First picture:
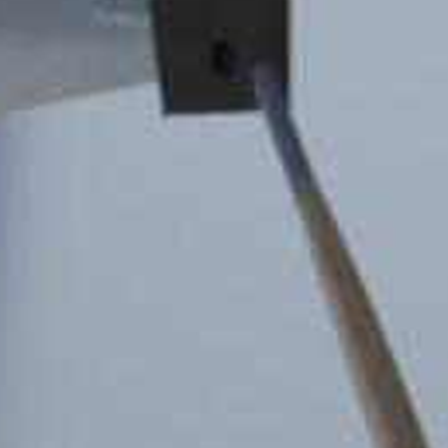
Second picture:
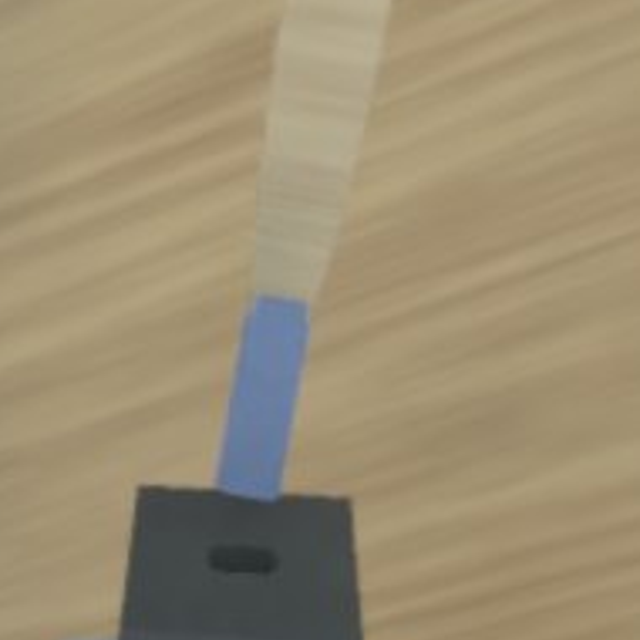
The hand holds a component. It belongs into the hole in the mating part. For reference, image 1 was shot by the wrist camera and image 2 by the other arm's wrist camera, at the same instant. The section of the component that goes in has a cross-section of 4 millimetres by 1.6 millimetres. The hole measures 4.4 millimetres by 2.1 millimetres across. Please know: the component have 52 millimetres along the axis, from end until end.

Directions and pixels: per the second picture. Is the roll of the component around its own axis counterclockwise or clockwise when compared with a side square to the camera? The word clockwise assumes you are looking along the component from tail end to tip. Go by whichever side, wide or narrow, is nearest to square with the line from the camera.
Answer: counterclockwise
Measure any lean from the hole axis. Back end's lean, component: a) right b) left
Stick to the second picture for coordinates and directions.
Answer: a
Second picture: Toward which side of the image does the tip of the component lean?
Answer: Left
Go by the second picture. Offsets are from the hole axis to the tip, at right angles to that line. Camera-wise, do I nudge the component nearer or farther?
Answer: nearer
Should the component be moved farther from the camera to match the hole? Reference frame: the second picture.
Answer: No
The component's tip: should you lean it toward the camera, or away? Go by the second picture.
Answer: away
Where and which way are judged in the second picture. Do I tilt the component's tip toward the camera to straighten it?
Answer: No.
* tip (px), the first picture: (262, 76)
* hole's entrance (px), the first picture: (222, 59)
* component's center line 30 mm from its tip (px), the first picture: (386, 407)
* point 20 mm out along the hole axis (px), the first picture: (214, 257)
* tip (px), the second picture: (246, 490)
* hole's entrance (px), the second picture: (242, 559)
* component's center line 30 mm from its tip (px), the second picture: (334, 10)
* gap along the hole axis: 2.0 mm
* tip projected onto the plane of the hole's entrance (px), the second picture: (245, 517)
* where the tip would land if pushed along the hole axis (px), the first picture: (263, 58)
